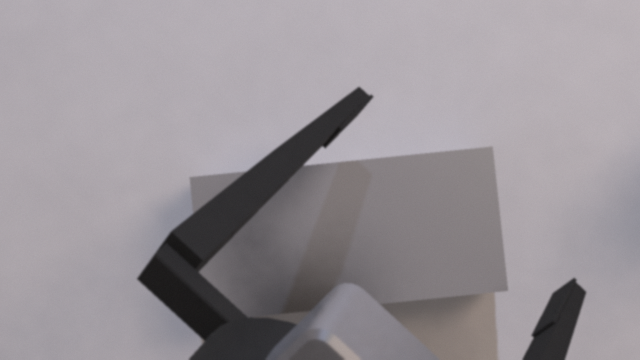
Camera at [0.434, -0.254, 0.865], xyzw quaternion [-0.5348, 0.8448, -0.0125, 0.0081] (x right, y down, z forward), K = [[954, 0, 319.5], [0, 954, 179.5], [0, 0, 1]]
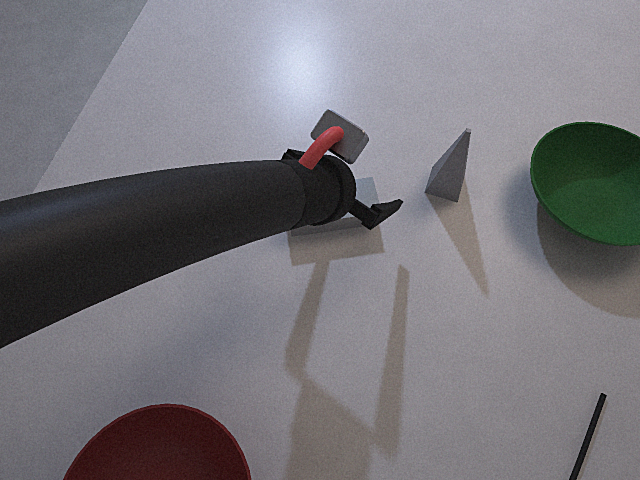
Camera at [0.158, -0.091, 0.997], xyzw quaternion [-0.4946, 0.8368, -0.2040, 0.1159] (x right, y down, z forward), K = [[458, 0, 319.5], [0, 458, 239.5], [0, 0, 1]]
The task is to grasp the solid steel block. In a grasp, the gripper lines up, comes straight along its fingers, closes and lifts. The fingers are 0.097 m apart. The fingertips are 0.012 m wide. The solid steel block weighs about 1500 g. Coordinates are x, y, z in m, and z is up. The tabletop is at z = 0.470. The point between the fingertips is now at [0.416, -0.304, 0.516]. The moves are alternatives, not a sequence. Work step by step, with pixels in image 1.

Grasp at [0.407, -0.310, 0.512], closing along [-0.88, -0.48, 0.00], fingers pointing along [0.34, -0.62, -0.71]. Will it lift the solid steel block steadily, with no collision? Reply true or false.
Open fingertips: [381, 134] and [595, 287]
Their height above the table: 0.042 m
Way in: clear.
Between the pads: nothing. They close 0.011 m to the side of it.
Answer: false

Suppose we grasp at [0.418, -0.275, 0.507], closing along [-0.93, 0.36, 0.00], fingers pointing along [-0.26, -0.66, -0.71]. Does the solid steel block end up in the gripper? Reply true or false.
Open fingertips: [380, 96] and [398, 355]
Their height above the table: 0.037 m
Way in: clear.
Between the pads: nothing. They close 0.004 m short of it.
Answer: false
